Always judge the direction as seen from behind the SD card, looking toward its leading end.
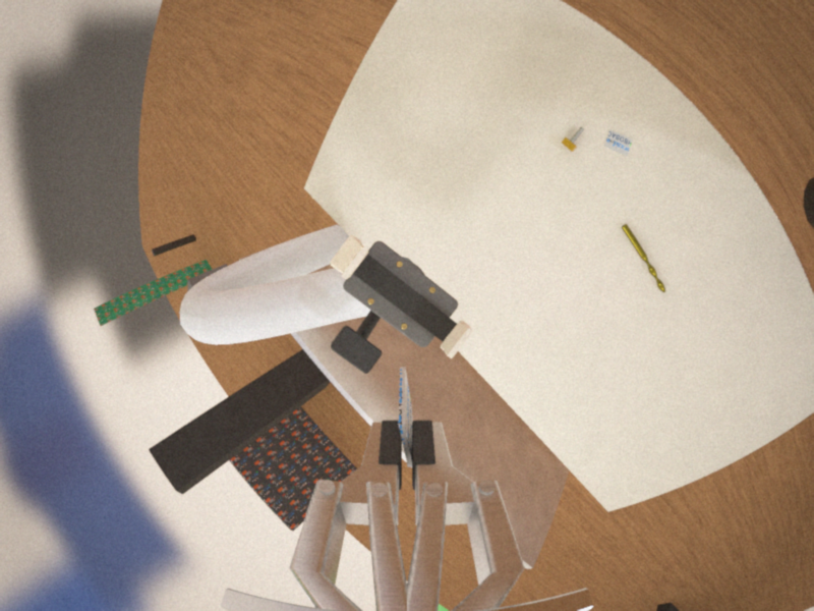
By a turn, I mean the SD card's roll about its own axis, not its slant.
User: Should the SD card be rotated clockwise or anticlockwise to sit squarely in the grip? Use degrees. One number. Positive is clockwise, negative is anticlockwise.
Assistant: 7
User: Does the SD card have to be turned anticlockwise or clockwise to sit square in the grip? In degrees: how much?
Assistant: clockwise, 7°
